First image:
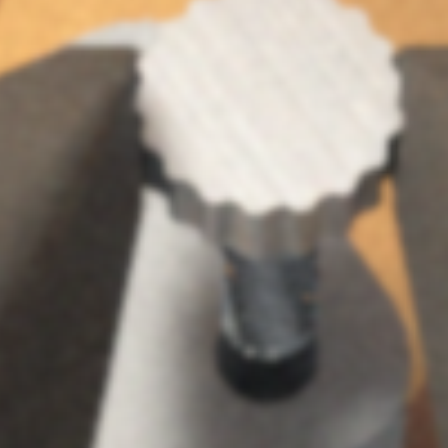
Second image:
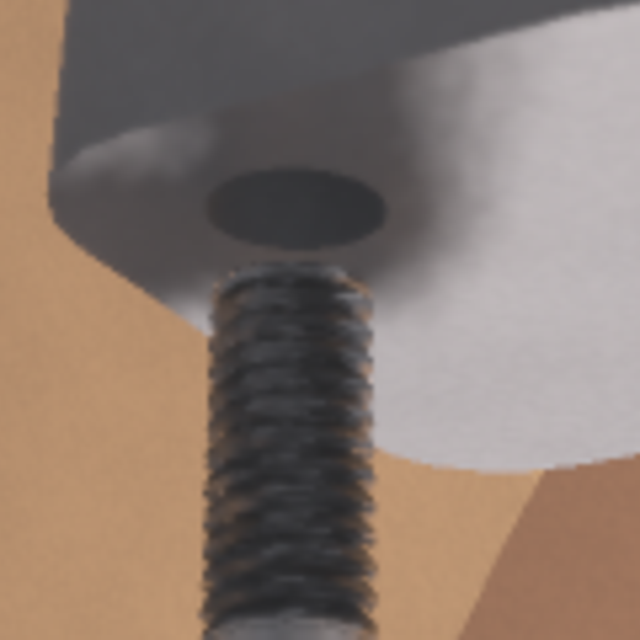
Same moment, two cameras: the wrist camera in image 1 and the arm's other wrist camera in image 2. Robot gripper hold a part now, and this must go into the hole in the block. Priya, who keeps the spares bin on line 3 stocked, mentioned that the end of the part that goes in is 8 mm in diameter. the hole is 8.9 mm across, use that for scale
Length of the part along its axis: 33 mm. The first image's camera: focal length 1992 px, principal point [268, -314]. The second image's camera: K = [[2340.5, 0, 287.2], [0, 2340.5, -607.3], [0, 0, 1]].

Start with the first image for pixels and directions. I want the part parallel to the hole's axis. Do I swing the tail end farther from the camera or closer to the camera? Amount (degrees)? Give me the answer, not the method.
farther, 1°

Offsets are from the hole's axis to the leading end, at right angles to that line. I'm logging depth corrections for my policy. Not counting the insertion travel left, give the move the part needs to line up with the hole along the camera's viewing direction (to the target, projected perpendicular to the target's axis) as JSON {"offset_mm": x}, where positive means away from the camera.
{"offset_mm": -1.7}

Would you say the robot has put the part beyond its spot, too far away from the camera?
Yes
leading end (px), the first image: [269, 314]
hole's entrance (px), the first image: [267, 353]
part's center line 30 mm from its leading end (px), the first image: [269, 113]
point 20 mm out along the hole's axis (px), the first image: [271, 225]
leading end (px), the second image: [291, 294]
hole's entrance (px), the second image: [296, 210]
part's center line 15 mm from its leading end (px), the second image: [288, 631]
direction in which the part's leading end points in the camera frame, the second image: [0.01, -0.70, 0.71]
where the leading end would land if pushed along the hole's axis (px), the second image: [293, 225]
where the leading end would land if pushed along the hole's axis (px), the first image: [268, 334]

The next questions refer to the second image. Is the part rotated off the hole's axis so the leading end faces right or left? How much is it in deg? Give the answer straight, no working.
left, 1°
